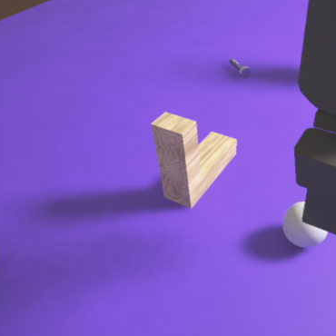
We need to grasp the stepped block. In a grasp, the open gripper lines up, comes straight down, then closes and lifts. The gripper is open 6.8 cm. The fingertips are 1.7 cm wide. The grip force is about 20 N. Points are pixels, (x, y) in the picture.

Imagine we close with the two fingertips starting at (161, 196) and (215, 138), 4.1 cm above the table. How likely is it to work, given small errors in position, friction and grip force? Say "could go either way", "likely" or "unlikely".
likely
